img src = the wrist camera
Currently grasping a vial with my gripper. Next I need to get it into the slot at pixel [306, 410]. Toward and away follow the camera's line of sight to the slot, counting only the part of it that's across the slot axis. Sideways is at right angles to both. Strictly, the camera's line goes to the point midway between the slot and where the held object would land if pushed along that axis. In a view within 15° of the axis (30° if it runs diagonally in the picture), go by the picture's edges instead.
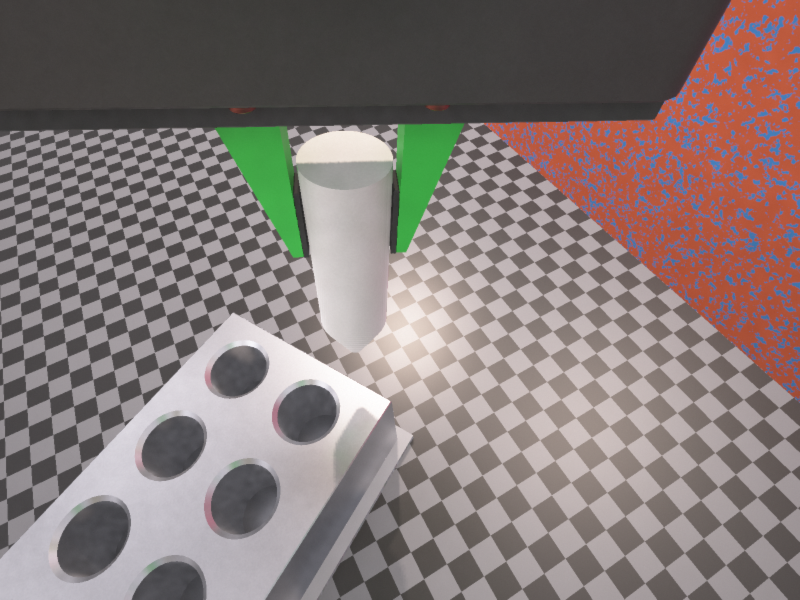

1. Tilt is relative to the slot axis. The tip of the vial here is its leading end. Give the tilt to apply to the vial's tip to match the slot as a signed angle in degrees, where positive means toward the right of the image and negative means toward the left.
+6°

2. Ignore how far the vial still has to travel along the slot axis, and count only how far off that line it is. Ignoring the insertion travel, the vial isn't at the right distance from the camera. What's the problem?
It's too far from the camera.

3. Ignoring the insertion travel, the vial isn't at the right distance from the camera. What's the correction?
Bring it closer to the camera.

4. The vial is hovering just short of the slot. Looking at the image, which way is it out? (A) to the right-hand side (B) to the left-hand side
A

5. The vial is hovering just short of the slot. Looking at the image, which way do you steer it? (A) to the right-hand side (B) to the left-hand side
B

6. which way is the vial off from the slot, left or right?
right
